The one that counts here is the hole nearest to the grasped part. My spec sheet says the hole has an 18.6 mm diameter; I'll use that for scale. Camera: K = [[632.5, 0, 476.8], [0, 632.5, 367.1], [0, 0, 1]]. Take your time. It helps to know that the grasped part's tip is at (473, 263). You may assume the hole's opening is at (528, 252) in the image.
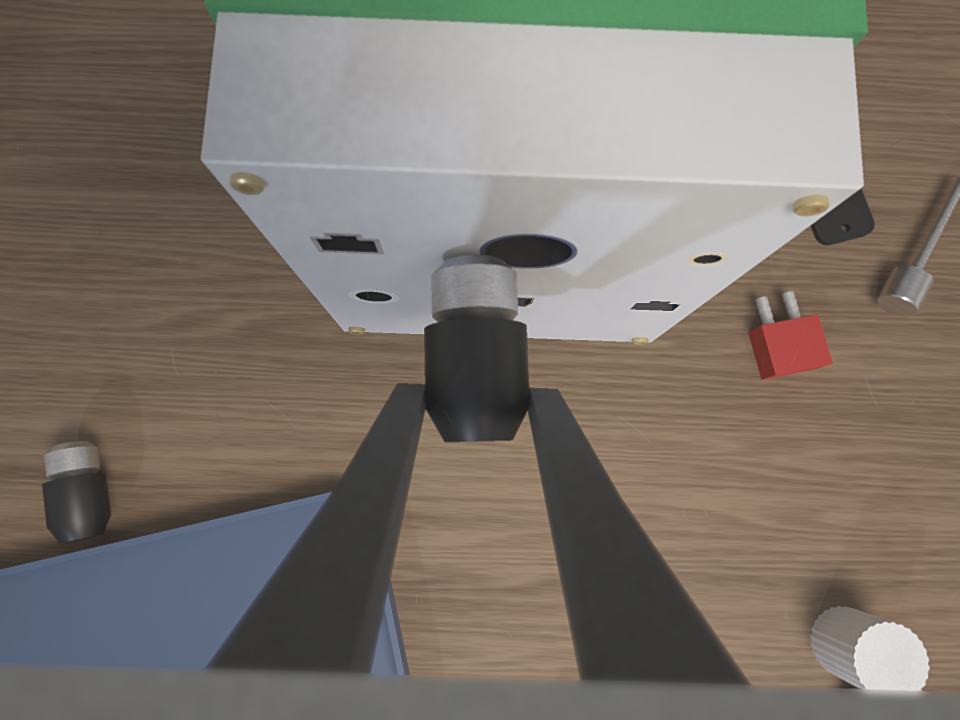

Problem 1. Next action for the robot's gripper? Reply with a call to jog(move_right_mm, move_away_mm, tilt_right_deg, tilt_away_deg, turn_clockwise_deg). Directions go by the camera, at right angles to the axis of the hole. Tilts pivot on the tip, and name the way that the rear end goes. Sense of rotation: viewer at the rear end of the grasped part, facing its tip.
jog(11.5, -1.6, -3, -3, 0)
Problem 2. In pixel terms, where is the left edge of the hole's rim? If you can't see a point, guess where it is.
(484, 251)
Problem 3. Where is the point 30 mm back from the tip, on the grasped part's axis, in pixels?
(477, 404)
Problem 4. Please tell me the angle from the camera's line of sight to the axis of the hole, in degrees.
70°
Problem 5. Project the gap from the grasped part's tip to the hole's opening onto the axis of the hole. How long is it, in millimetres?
2 mm
